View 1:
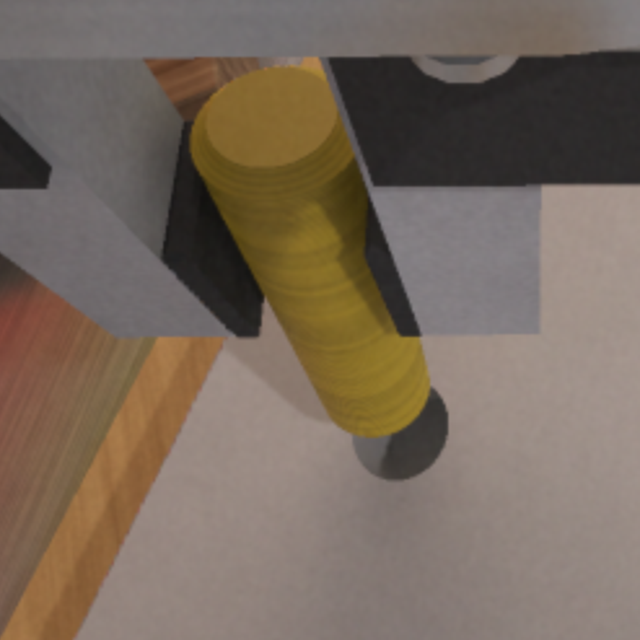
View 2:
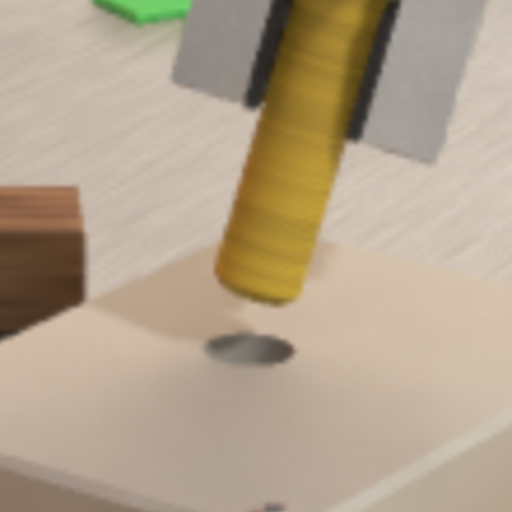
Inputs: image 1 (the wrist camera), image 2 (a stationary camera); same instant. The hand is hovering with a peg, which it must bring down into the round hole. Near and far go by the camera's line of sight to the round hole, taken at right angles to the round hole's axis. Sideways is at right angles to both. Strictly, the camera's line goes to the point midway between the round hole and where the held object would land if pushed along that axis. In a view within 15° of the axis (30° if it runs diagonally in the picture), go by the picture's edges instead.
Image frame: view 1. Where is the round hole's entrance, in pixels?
(399, 428)
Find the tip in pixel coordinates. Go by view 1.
(378, 391)
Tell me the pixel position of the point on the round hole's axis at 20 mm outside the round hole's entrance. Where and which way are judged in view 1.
(331, 394)
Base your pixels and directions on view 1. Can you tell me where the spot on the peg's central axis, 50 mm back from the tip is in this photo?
(281, 140)
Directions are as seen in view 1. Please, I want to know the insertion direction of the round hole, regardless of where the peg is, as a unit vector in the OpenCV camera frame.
[0.25, 0.35, 0.90]
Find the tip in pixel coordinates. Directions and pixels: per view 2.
(253, 294)
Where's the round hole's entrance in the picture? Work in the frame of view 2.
(248, 349)
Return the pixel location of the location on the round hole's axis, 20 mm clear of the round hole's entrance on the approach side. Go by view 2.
(249, 221)
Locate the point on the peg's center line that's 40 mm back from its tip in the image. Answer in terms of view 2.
(329, 38)
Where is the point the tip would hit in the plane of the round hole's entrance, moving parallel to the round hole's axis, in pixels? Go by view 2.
(252, 342)
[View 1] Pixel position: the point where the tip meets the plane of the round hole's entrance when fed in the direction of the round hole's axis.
(401, 404)
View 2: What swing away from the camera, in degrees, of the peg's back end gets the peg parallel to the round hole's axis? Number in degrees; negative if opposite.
-7
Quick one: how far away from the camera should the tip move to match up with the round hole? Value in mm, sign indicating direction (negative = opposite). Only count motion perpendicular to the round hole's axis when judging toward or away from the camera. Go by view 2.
-3.1
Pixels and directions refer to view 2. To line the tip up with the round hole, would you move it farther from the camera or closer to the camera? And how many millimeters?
closer, 3.1 mm
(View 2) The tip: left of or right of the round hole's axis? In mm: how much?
right, 0.6 mm
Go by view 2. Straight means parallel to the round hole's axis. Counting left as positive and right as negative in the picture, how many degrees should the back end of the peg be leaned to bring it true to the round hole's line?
16°
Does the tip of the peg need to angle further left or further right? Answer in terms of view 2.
Further right
